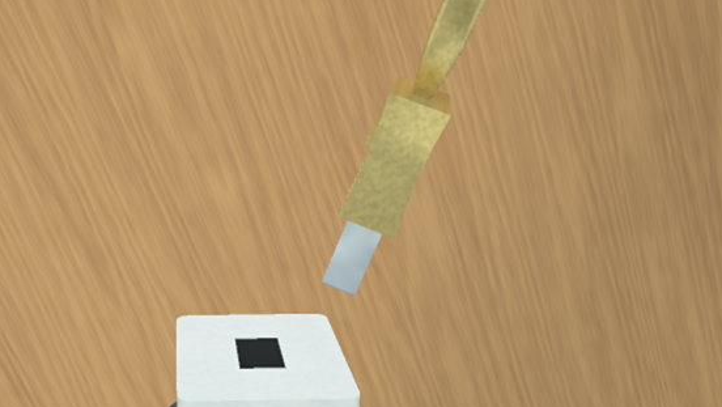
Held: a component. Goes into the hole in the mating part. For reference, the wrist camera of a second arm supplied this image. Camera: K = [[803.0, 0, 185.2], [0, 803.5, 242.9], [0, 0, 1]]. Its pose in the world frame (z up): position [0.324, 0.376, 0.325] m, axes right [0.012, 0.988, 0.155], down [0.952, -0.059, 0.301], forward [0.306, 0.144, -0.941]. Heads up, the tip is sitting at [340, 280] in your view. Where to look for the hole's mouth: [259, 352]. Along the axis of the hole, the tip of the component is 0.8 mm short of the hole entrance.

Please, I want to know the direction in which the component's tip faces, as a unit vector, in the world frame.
[0.95, -0.29, -0.14]

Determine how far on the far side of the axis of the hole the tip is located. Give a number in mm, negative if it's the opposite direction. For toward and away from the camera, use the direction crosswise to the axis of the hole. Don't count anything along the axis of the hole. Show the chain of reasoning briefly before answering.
Tip at [340, 280], hole at [259, 352]
Gap along the axis ≈ 0.8 mm
Pushed straight in, it lands at [340, 286]
Its miss has a component of 69.7 px to the far side
Scale that way ≈ 3.43 px/mm
Offset = 69.7 / 3.43 = 20.3 mm
=> +20.3

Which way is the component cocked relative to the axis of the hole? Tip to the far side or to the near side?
Far side

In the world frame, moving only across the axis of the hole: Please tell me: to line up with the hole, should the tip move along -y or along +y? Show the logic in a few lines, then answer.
Move right ≈ -9.0 mm, along [0.00, 0.95, 0.30]
Move to the far side ≈ -20.4 mm, along [-0.01, 0.30, -0.95]
y: -9.0 × 0.95 + -20.4 × 0.3 = -14.7 mm
=> -y

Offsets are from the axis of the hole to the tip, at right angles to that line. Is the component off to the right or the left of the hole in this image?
The right

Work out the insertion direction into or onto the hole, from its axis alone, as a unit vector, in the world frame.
[1.00, 0.00, -0.01]

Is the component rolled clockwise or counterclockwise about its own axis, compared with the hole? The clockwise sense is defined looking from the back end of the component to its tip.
Clockwise

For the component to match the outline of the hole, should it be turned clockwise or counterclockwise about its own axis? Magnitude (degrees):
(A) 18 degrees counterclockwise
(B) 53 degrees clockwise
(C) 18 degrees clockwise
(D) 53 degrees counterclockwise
A

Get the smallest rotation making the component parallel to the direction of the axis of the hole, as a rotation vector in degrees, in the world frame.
[0, -8, 17]

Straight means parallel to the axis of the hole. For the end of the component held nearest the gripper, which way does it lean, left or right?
right

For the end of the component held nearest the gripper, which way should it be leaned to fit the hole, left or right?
left
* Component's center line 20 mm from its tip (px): [403, 135]
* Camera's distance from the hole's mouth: 8.6 cm
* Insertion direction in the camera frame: [0.01, 0.95, 0.32]
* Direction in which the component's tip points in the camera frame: [-0.30, 0.88, 0.38]
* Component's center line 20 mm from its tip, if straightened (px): [349, 124]
